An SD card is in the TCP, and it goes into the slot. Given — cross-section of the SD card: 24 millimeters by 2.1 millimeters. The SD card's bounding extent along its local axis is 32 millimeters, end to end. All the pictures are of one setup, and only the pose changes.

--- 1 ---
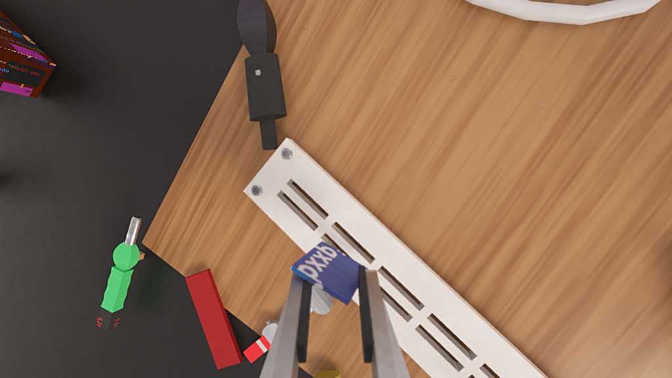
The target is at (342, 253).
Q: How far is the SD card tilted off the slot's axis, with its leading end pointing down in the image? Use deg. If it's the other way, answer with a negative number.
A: -5
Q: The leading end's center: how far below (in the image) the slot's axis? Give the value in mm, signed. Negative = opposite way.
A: -0.5
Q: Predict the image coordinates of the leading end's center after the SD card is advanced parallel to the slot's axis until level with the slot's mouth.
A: (346, 252)
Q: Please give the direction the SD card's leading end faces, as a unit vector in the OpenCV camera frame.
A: [0.29, -0.12, 0.95]

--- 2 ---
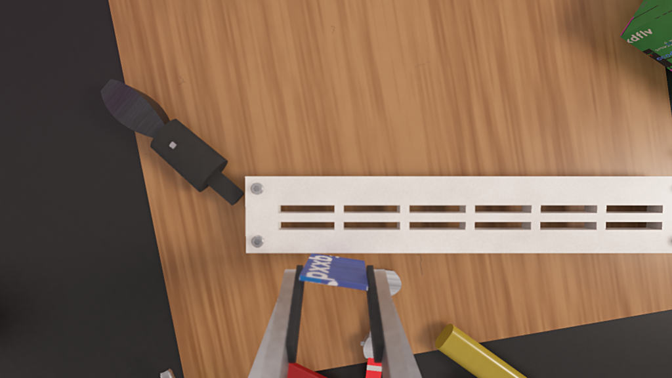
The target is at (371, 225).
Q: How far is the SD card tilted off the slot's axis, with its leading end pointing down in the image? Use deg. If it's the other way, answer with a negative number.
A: -1
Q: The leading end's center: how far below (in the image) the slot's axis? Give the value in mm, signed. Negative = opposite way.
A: 14.8
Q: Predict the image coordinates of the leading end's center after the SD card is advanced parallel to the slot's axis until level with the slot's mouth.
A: (337, 258)
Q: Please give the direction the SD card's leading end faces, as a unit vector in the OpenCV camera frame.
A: [0.06, -0.05, 1.00]

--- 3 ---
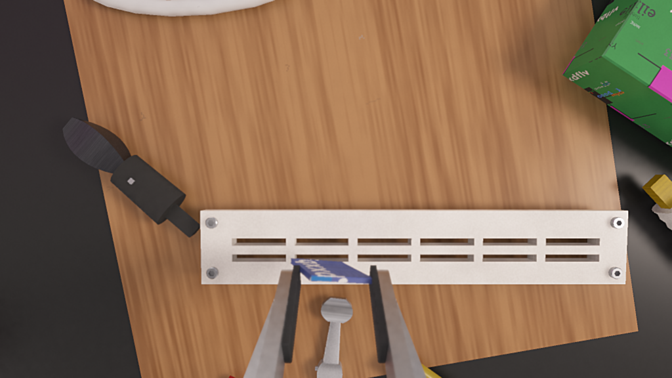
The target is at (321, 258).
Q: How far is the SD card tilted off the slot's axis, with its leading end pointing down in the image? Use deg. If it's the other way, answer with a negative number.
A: 3
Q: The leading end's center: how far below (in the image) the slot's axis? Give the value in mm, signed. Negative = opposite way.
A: -0.1
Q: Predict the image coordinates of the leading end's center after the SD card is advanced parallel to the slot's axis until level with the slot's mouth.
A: (317, 257)
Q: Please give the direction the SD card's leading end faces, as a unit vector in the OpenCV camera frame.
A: [-0.35, 0.02, 0.94]

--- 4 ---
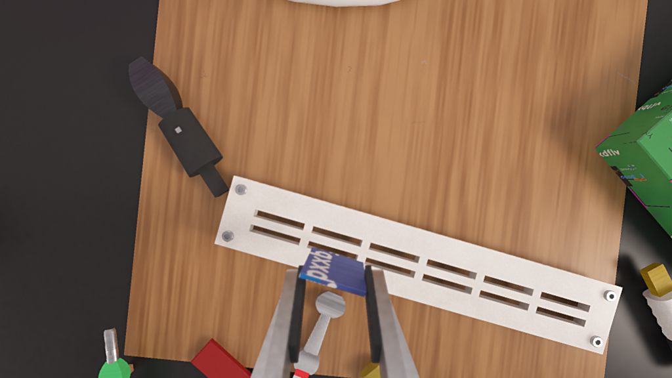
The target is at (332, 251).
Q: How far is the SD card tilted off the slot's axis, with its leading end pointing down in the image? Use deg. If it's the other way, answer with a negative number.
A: -5
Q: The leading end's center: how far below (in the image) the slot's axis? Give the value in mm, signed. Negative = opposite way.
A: -0.3
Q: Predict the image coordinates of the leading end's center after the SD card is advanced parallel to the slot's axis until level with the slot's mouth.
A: (336, 250)
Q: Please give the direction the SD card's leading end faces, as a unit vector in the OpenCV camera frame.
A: [0.06, -0.10, 0.99]

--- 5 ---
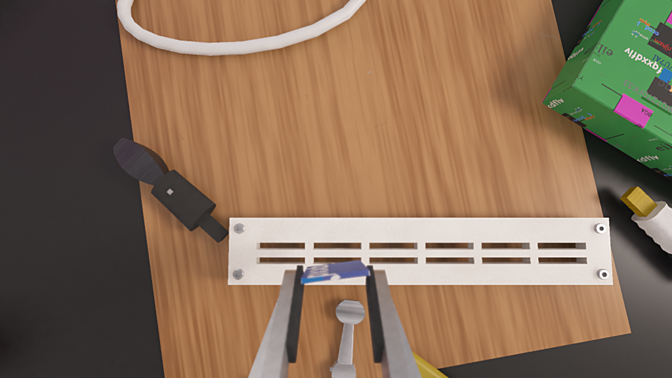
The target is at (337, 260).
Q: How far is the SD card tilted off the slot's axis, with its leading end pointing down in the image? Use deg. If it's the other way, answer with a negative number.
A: 2
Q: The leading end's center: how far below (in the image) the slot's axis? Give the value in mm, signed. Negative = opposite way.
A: -1.0
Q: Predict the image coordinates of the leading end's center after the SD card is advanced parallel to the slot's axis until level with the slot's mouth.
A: (334, 258)
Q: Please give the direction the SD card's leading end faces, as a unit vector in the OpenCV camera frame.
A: [-0.02, 0.11, 0.99]

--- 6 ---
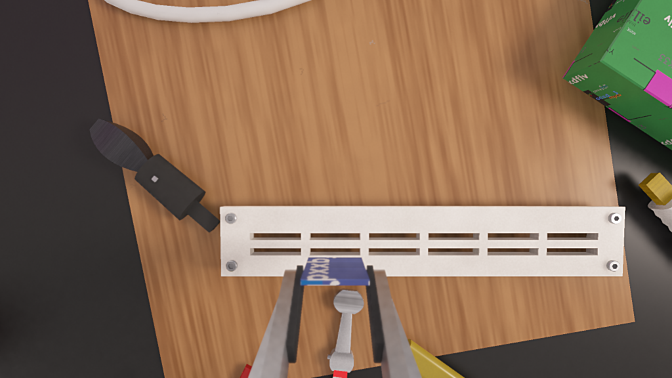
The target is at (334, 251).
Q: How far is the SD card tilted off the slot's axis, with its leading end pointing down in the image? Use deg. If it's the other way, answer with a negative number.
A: 0
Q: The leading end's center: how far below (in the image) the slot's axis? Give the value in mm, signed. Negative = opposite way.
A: 0.0
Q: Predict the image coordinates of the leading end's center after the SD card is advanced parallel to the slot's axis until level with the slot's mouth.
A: (334, 251)
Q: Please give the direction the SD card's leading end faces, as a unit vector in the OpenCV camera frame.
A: [0.00, -0.04, 1.00]

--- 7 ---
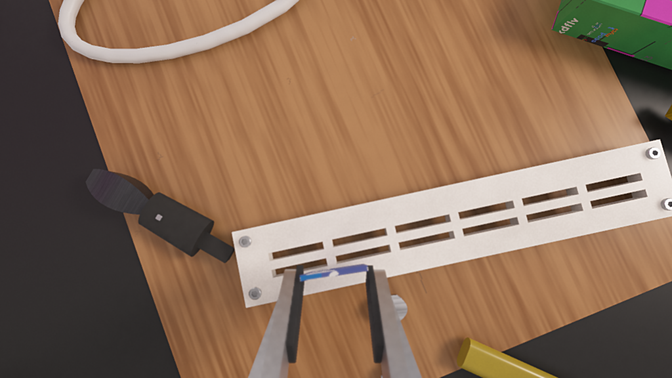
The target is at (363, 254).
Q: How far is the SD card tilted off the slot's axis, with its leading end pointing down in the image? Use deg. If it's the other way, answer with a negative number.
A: 8
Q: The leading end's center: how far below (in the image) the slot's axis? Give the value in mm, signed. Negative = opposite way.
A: 6.9
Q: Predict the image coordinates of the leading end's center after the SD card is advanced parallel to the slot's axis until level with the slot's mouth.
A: (337, 269)
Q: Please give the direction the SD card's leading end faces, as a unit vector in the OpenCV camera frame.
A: [0.05, 0.21, 0.98]

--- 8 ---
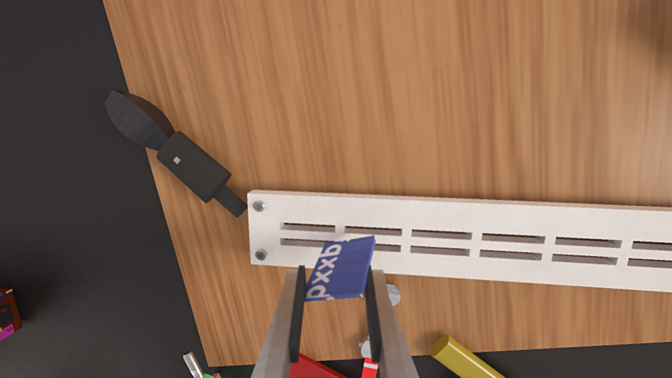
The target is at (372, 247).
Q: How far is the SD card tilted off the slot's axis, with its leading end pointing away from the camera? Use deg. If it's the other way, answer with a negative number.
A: -18
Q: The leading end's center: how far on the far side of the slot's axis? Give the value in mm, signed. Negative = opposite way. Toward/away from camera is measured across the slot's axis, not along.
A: -3.5
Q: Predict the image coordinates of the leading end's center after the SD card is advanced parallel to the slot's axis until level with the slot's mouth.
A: (350, 237)
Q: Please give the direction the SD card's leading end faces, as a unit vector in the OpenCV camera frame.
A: [0.26, -0.50, 0.82]
